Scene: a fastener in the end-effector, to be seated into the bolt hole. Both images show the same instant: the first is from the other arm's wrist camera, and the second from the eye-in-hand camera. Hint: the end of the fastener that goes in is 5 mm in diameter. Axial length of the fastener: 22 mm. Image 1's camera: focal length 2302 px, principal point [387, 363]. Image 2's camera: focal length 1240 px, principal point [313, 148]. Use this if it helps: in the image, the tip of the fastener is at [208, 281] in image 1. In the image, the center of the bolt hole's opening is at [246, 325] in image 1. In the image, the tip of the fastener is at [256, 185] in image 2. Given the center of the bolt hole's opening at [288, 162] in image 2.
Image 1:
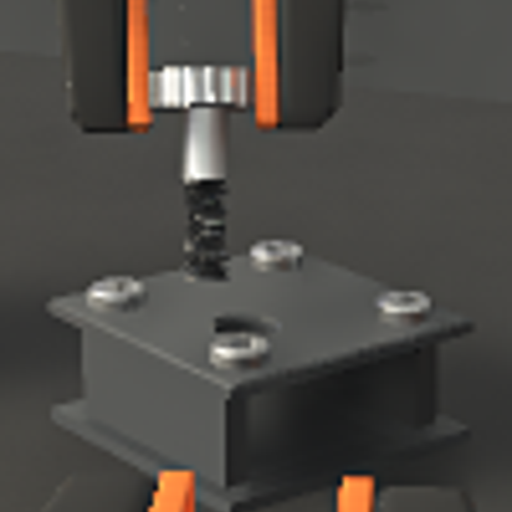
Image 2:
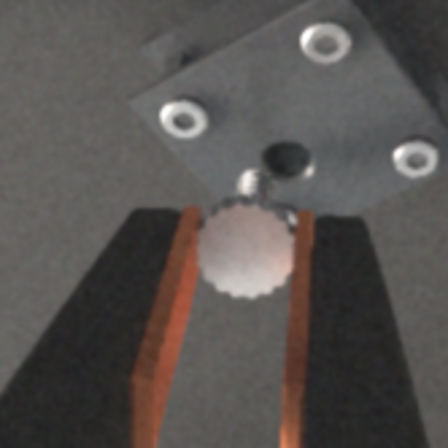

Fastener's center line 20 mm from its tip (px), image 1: [203, 94]
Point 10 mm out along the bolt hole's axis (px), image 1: [246, 236]
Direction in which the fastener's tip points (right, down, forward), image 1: [0.03, 1.00, 0.02]
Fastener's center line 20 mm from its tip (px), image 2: [246, 244]
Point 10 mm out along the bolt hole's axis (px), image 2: [285, 210]
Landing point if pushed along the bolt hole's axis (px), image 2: [258, 161]
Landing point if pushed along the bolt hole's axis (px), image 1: [208, 325]
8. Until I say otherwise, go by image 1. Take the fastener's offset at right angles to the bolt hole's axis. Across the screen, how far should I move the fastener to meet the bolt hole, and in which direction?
4.0 mm to the right
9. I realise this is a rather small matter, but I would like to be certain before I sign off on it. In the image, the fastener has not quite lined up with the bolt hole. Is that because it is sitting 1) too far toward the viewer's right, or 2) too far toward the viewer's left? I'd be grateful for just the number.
2
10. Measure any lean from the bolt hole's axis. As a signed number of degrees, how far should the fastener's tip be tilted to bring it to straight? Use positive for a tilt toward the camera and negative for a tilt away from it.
-20°
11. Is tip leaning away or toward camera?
toward
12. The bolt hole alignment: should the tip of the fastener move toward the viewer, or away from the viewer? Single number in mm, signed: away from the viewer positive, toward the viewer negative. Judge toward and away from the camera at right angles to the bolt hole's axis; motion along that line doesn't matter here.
0.2
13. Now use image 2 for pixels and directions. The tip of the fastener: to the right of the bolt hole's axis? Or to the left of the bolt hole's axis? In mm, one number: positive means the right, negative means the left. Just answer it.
-4.0
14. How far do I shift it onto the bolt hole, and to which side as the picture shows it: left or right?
4.0 mm to the right
